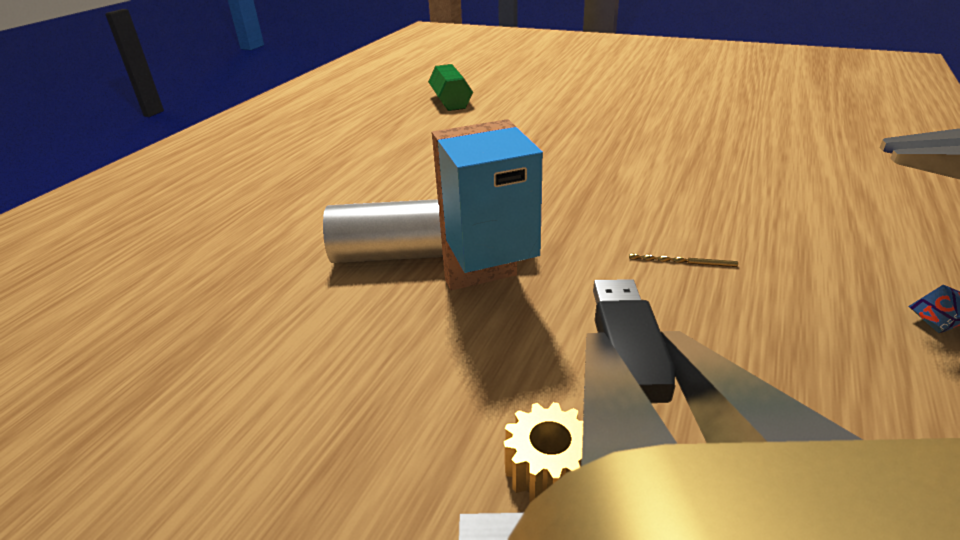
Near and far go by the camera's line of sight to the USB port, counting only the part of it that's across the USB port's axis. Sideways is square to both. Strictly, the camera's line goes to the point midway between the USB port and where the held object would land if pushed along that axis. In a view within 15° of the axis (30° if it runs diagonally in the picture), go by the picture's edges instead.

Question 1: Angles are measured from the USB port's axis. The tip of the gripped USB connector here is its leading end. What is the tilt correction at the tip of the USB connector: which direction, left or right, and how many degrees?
Left, 15°
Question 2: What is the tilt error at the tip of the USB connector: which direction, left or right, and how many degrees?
Right, 15°
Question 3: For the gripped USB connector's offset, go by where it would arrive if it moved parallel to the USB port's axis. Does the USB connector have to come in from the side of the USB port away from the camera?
Yes
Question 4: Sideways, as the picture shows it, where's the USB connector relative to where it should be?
Too far right
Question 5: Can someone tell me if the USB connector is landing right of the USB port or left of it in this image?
It's landing right of it.
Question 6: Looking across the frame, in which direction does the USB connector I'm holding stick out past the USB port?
To the right.
